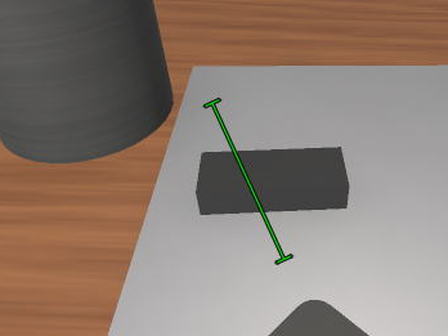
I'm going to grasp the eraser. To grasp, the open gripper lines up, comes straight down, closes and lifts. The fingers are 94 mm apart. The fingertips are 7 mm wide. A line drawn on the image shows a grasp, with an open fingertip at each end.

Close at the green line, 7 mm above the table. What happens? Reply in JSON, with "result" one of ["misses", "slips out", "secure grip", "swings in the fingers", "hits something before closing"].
{"result": "secure grip"}
